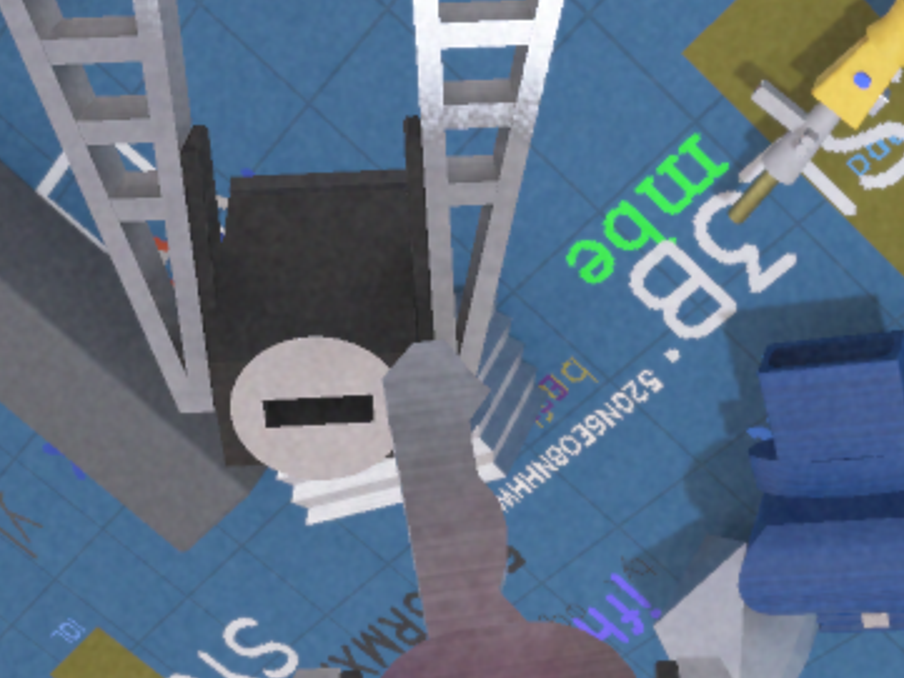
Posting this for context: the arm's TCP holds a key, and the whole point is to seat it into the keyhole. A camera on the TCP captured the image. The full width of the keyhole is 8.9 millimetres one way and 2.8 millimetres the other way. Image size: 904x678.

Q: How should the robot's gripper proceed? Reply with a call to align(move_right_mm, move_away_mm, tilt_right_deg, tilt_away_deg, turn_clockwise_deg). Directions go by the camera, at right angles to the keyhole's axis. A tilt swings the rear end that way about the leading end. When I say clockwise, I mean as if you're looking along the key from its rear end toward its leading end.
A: align(-8.8, 6.9, -8, -18, 0)
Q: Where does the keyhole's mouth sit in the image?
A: [318, 410]
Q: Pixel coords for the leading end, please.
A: [429, 349]
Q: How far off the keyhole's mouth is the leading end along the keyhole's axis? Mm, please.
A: 1 mm
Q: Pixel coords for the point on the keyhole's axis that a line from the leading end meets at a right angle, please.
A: [318, 420]
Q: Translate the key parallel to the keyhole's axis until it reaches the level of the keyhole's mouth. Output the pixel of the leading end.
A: [428, 339]
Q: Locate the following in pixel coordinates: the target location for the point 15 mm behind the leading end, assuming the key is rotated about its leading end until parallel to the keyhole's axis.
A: [435, 464]
